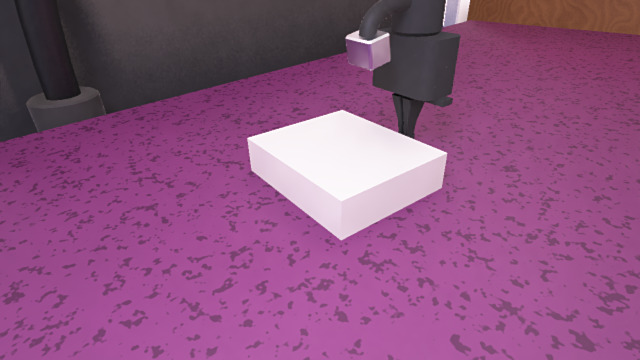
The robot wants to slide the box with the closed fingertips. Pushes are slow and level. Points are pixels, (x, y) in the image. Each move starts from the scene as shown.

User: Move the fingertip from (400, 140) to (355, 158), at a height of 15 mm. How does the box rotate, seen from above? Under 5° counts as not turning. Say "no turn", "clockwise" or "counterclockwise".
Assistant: no turn

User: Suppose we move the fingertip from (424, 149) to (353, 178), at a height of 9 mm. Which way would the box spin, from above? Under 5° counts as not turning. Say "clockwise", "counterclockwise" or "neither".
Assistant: clockwise

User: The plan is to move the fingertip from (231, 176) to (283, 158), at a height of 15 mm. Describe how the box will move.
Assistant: It slides, and turns clockwise by about 10° (seen from above).

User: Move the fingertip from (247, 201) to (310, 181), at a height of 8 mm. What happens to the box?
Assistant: It slides along with almost no turn.

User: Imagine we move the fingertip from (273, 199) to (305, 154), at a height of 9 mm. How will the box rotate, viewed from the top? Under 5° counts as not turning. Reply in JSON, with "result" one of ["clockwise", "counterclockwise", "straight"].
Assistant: {"result": "clockwise"}
